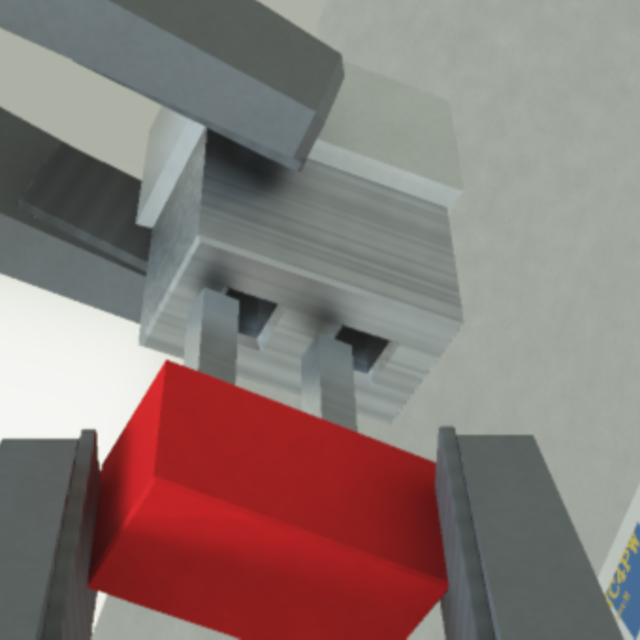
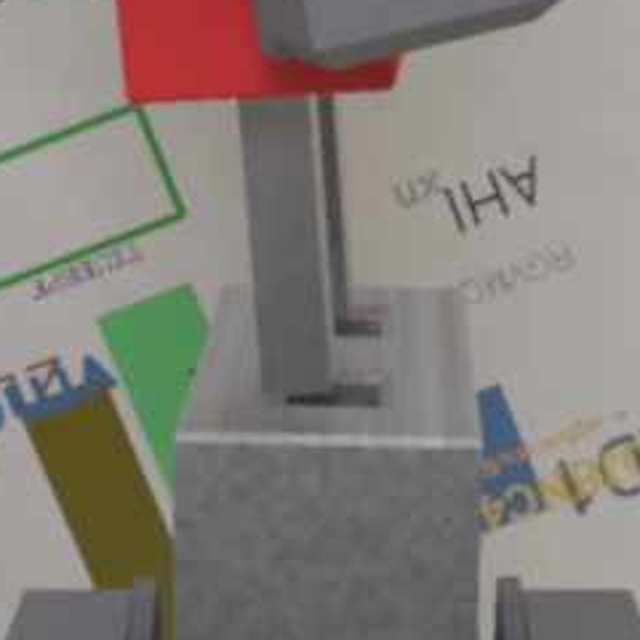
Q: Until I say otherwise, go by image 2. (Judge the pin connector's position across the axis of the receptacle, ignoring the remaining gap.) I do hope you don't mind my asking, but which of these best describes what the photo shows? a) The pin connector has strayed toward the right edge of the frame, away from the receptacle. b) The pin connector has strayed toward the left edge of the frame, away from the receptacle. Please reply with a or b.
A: b
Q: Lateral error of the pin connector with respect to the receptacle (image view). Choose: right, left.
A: Left
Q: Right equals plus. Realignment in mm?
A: 1.4 mm
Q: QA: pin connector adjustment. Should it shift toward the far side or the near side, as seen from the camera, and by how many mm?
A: Far side, 3.6 mm
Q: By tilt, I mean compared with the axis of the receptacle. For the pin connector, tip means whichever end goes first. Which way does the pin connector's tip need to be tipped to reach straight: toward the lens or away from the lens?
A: Toward the lens, by 1.5°.
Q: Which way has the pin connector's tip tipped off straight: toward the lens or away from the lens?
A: Away from the lens, by 1.5°.
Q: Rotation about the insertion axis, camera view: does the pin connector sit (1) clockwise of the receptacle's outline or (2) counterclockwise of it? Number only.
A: 1
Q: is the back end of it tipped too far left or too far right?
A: left
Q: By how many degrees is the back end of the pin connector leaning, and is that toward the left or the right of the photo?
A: 4.7°, toward the left.
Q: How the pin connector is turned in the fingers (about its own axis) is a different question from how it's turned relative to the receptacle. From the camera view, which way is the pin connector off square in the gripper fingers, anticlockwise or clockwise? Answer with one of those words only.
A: clockwise
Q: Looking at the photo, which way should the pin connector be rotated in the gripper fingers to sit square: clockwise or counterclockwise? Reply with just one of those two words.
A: counterclockwise
